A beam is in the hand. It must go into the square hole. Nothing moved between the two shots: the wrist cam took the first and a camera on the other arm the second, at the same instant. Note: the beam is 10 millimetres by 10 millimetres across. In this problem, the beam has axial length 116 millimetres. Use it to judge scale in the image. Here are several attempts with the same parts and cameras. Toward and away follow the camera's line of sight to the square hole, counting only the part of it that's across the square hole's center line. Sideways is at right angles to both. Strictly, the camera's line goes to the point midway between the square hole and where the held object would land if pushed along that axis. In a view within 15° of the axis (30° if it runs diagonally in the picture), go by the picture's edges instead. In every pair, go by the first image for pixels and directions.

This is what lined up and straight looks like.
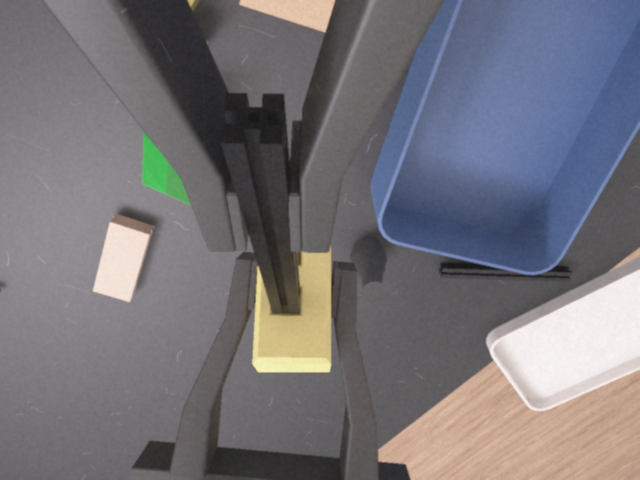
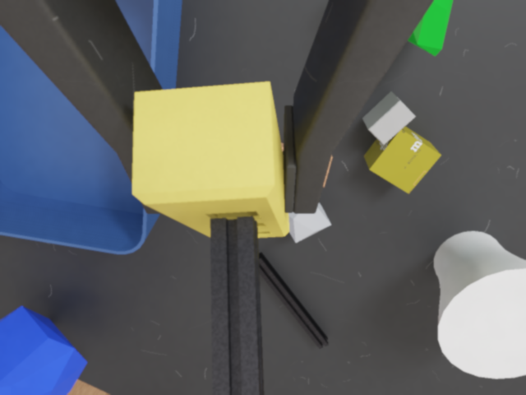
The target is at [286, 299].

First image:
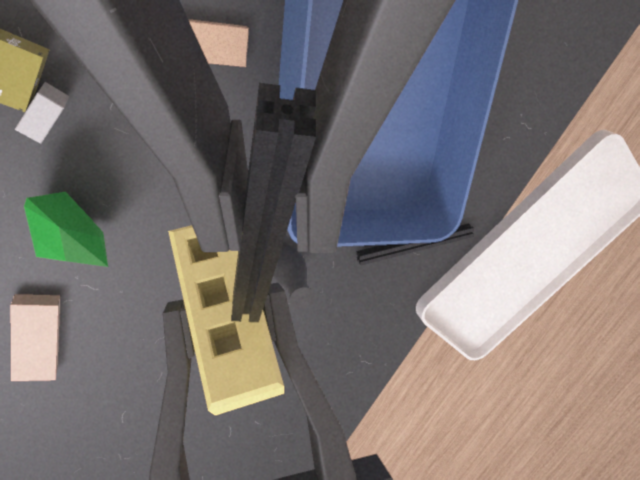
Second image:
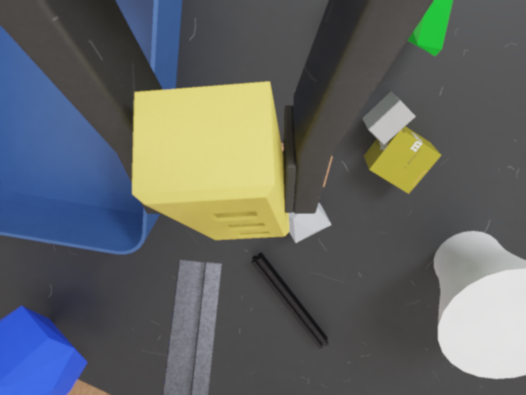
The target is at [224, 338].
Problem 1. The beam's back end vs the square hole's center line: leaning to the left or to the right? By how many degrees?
7° right

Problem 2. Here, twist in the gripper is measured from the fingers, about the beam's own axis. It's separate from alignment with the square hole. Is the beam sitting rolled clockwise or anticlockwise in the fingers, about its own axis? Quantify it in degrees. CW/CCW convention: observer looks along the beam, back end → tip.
0°

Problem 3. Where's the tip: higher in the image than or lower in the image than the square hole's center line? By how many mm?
8.9 mm higher

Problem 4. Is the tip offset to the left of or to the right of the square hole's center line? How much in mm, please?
7.9 mm right

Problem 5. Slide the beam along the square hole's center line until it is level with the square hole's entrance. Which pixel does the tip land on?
[247, 315]

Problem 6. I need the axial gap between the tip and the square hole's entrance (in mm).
10.2

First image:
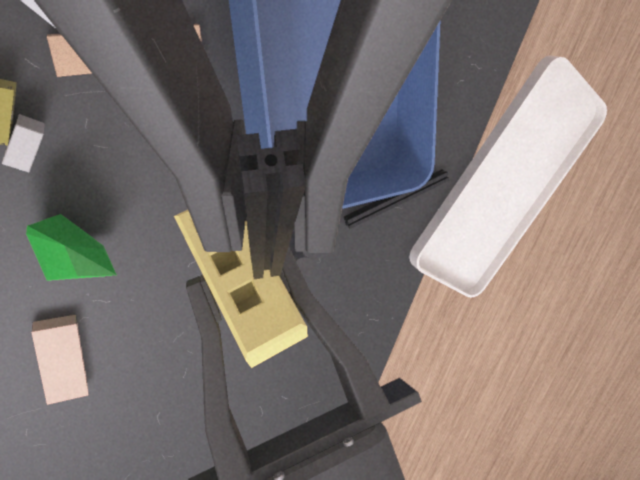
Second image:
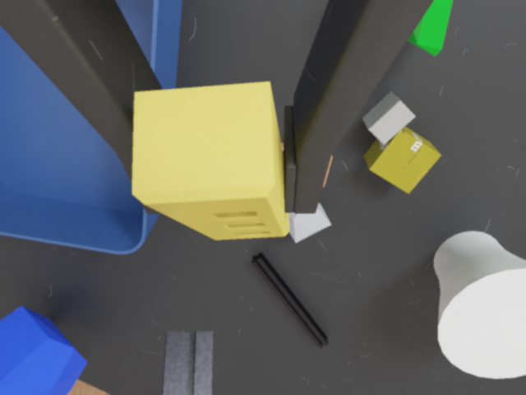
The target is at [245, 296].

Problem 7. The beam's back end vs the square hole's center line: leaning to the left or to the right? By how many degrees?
2° right

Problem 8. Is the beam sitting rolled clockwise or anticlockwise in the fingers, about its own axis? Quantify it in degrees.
10° anticlockwise

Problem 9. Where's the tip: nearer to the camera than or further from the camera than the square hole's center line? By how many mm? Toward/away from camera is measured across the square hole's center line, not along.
1.3 mm further

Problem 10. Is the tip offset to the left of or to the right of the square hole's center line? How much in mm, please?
11.3 mm right

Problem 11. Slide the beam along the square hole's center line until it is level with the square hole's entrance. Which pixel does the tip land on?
[270, 284]

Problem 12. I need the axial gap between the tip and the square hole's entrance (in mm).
26.7
